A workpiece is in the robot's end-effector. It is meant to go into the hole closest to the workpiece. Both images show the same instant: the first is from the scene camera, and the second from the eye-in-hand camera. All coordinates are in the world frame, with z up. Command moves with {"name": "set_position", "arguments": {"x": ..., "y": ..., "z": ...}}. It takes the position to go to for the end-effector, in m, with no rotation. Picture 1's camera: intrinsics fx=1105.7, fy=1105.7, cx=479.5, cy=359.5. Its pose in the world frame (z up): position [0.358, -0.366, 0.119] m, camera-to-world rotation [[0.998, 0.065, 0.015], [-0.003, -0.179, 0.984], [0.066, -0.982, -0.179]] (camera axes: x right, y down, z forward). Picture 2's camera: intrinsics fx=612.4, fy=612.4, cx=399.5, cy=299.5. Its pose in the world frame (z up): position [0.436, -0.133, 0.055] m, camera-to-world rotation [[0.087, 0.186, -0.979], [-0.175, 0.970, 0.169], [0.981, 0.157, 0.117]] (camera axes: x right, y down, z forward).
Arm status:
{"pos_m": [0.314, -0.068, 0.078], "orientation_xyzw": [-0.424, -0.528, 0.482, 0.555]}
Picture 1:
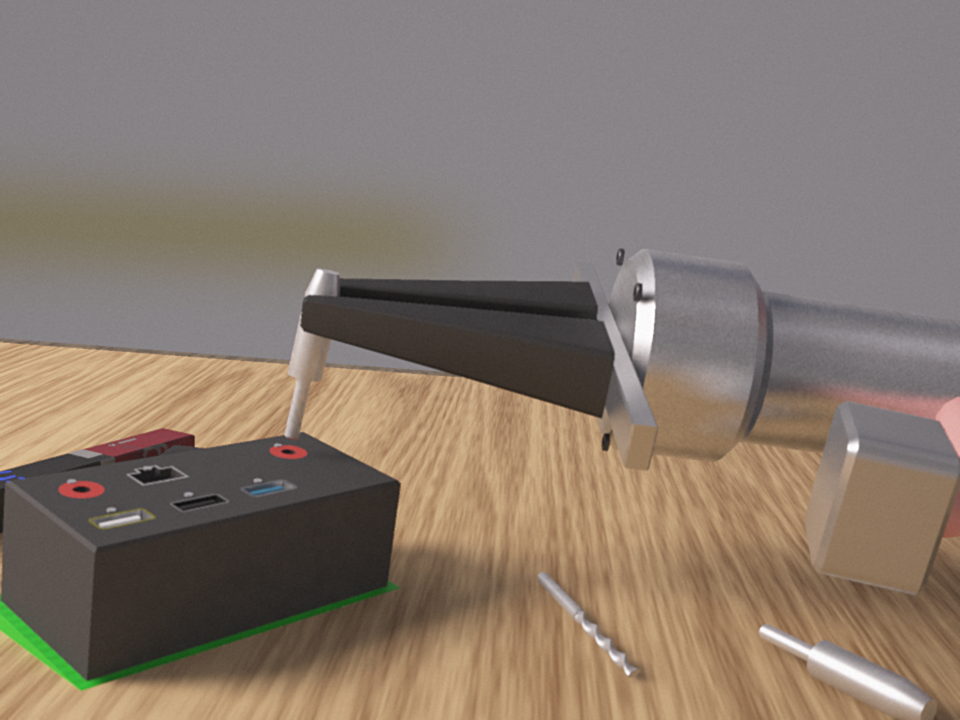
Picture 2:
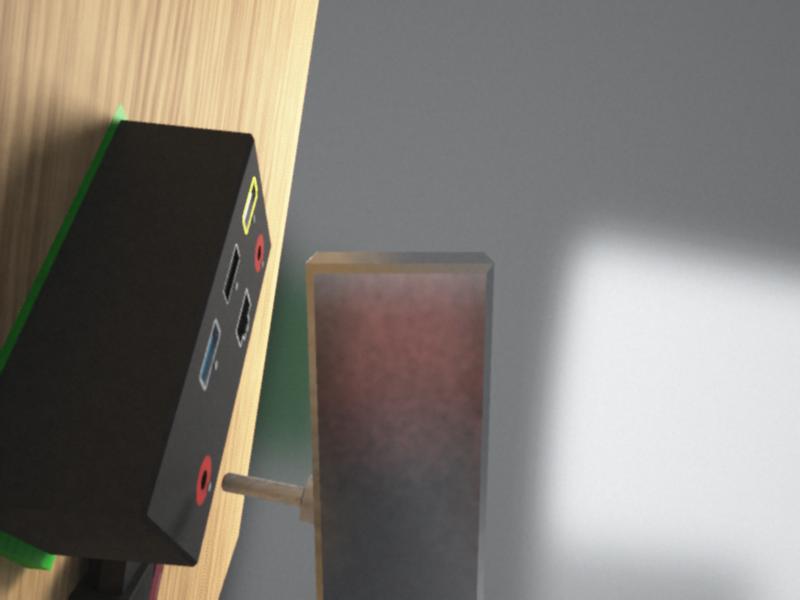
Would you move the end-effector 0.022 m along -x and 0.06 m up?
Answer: {"name": "set_position", "arguments": {"x": 0.292, "y": -0.068, "z": 0.138}}
